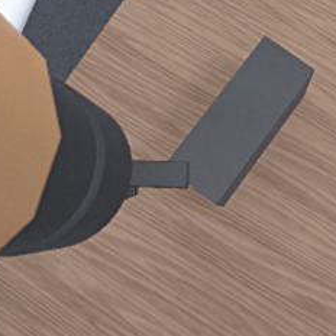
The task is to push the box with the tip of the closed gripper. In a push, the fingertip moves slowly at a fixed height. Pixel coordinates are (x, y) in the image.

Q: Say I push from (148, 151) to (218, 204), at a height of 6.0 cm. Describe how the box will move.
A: It slides, and turns counterclockwise by about 35° (seen from above).
